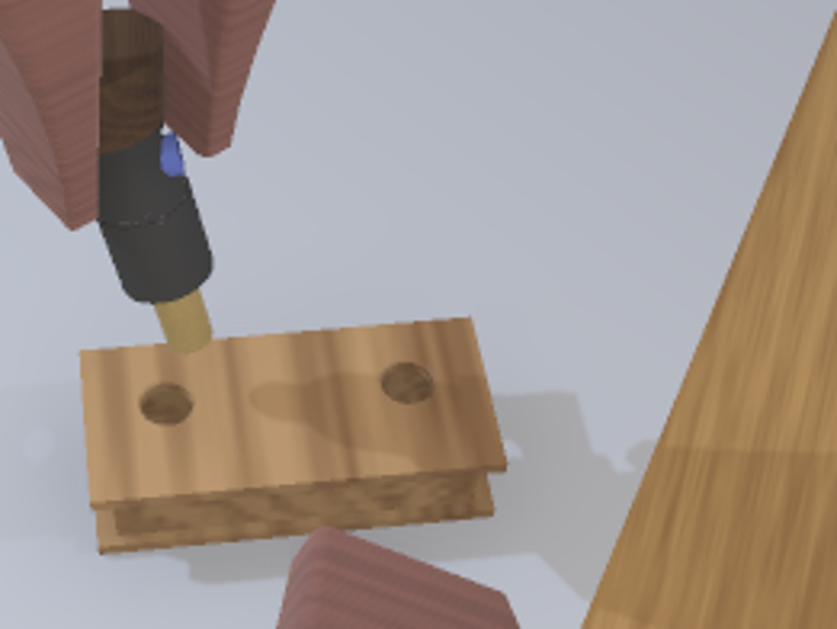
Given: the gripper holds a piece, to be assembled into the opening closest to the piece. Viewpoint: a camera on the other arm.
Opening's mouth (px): (167, 402)
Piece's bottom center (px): (190, 338)
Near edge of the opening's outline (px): (168, 423)
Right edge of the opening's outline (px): (193, 401)
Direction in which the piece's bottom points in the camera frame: [0.22, 0.60, 0.77]
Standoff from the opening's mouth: 12 mm
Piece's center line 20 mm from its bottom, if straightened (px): (185, 251)
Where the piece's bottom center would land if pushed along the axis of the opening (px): (193, 383)
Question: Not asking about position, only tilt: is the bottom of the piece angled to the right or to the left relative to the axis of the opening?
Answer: Right
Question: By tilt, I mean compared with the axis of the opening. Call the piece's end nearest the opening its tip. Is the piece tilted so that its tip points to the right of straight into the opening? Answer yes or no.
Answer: yes
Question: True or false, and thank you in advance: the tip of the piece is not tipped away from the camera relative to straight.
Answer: True
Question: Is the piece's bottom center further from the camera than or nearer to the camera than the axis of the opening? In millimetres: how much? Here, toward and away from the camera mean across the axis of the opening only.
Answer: 4 mm further
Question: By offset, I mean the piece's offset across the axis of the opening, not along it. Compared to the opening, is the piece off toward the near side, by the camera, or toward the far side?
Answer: Toward the far side, 4 mm.
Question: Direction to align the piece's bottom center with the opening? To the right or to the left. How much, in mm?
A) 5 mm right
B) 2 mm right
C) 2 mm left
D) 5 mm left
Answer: D
